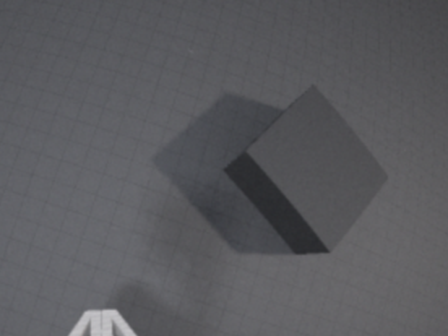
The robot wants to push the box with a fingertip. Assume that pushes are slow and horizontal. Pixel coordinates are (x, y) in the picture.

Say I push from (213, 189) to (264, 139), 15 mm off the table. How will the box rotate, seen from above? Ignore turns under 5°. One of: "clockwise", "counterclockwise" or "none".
clockwise
